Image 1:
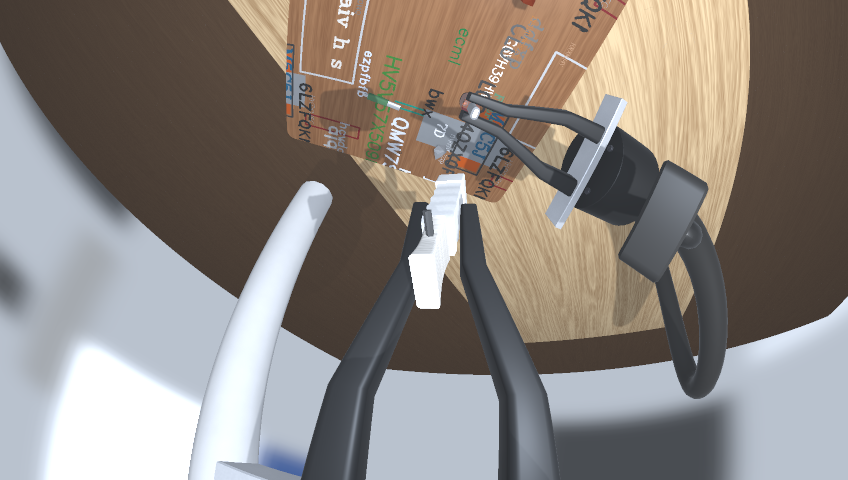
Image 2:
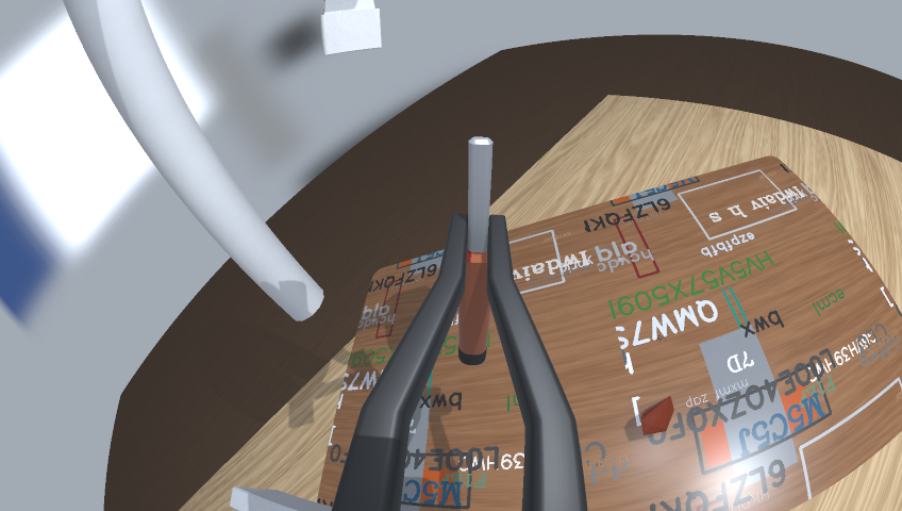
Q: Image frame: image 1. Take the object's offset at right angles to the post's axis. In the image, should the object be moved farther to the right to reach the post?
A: Yes

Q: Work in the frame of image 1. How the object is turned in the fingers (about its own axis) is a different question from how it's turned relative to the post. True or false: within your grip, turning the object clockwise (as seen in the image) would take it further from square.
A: False

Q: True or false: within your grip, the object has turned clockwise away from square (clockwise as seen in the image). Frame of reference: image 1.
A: False

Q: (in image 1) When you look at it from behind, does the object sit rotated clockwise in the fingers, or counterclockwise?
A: counterclockwise

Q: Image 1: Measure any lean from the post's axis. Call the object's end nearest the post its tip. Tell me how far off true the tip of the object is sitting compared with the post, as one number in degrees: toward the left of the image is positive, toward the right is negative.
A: -4.8°

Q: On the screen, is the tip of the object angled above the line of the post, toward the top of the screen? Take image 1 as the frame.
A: No

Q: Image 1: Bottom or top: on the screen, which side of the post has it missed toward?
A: bottom

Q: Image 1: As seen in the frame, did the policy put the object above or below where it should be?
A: Below

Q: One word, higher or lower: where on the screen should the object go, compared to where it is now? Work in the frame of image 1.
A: higher

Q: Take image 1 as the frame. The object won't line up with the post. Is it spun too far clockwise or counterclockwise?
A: It's spun 27.1° too far counterclockwise.

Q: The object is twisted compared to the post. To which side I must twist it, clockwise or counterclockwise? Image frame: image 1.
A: Clockwise

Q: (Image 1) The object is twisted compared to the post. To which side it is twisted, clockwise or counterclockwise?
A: Counterclockwise
